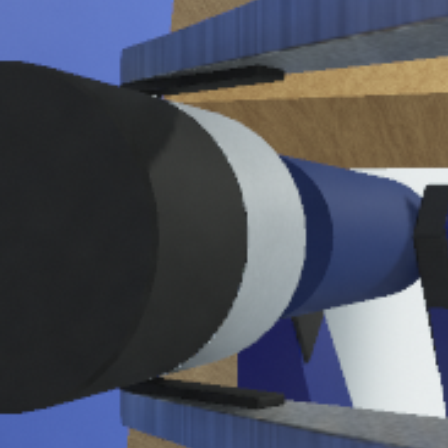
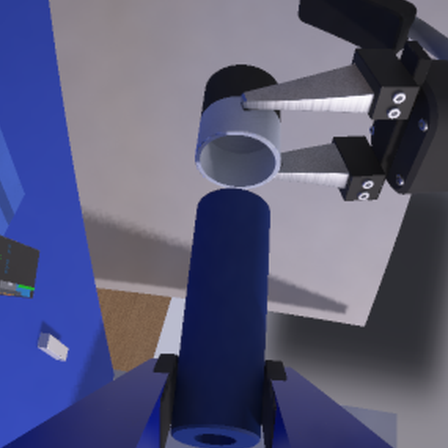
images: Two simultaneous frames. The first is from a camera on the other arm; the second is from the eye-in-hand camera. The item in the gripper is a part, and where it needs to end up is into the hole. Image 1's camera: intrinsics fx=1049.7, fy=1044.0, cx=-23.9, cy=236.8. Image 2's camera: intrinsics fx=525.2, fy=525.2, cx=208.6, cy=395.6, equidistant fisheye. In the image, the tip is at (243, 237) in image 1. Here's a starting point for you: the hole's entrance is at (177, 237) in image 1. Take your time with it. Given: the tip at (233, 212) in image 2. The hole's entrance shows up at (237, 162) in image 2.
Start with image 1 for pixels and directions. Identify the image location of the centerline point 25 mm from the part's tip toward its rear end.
(292, 237)

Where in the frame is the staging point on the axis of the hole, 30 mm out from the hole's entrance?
(253, 237)

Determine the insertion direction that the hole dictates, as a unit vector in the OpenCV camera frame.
[-0.55, 0.00, -0.84]

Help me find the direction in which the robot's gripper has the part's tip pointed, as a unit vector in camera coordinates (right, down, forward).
[-0.55, 0.00, -0.84]

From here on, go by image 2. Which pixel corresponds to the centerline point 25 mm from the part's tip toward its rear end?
(228, 269)

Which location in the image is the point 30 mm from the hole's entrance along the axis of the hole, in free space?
(233, 221)

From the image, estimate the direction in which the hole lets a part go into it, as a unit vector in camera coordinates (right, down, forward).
[0.08, -0.94, 0.33]

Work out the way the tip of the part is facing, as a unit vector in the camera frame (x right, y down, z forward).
[0.08, -0.94, 0.33]

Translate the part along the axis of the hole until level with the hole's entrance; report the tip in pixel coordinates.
(237, 162)

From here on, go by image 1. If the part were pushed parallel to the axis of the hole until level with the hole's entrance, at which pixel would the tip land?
(176, 237)

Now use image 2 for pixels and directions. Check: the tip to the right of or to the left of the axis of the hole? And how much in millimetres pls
0 mm

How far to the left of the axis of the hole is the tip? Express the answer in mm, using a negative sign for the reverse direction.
0

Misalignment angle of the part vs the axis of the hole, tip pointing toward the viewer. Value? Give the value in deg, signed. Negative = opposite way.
0
